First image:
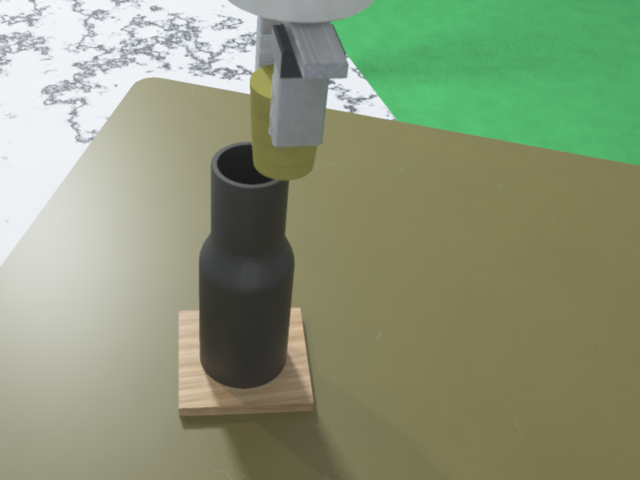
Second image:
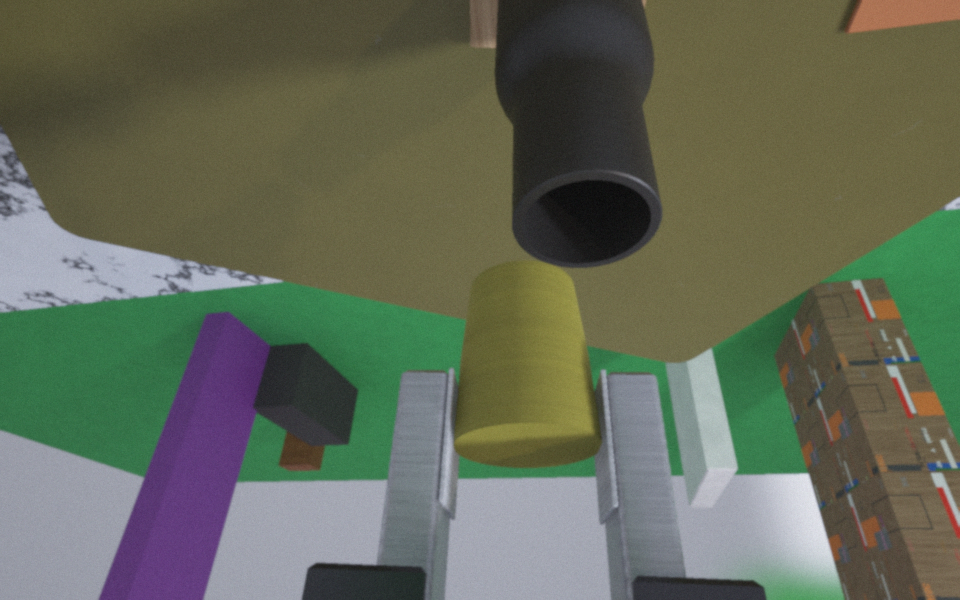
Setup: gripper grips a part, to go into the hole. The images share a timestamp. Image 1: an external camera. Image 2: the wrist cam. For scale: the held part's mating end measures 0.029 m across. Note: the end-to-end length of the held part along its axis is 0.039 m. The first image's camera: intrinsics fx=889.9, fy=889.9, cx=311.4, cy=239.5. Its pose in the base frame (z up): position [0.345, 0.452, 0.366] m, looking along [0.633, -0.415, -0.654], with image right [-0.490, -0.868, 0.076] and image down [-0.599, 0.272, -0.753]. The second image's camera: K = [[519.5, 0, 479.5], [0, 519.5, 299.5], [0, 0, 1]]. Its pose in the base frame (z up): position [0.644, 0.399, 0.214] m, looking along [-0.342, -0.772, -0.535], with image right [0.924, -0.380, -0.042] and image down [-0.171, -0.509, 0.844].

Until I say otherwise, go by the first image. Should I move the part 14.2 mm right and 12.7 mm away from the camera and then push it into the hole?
No. That move goes the wrong way. Move the part 14.2 mm left and 12.7 mm away from the camera. Then push it straight in.
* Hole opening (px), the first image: [250, 164]
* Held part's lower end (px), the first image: [283, 162]
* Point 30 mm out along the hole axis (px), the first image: [252, 106]
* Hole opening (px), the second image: [585, 225]
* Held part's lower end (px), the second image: [521, 291]
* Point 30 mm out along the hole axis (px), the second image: [595, 337]
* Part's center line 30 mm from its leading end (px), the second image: [525, 407]
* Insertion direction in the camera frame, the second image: [0.04, -0.84, 0.54]
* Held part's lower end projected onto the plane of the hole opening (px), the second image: [521, 256]
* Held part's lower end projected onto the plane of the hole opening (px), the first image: [282, 183]
